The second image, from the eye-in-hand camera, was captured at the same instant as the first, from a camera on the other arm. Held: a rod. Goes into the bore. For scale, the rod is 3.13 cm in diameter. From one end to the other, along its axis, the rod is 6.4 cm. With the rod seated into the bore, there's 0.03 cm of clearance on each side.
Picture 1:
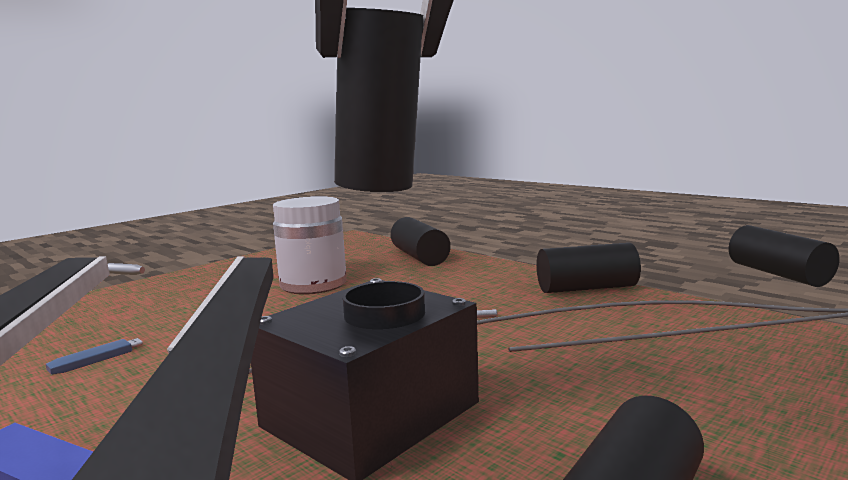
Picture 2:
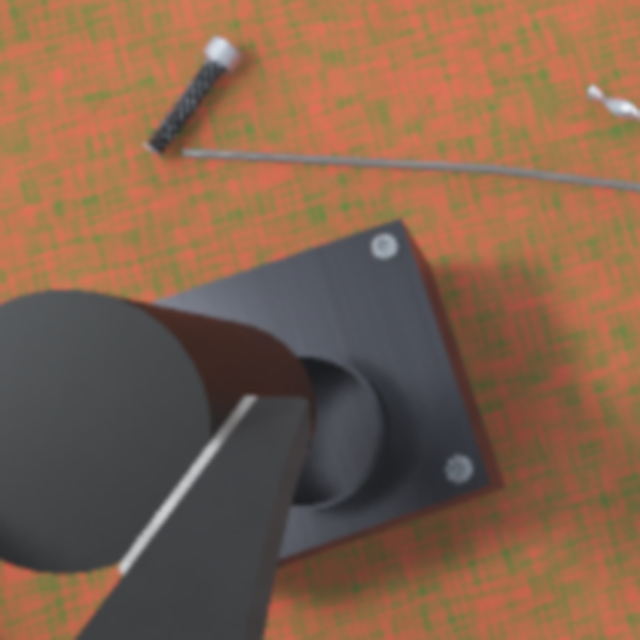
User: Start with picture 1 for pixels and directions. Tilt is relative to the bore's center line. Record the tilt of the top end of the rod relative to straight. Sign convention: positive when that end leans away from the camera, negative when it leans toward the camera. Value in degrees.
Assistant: -5°
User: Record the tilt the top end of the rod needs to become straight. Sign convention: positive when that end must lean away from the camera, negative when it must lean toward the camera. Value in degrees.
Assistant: 5°
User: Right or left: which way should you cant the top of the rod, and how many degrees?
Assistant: Left, 6 degrees
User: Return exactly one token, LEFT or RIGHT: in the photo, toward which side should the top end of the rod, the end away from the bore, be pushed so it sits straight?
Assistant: LEFT
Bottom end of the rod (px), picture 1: (373, 183)
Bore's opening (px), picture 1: (383, 293)
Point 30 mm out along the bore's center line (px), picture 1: (379, 223)
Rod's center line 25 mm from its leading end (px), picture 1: (376, 120)
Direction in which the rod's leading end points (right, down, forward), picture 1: [-0.07, 0.95, 0.30]
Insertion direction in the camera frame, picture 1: [0.04, 0.97, 0.23]
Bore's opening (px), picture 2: (302, 430)
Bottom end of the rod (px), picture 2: (223, 413)
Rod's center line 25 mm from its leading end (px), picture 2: (176, 418)
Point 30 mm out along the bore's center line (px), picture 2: (261, 419)
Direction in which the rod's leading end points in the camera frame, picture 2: [-0.06, 0.01, 1.00]
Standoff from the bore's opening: 46.9 mm
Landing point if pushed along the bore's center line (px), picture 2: (295, 431)
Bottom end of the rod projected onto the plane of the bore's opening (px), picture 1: (380, 294)
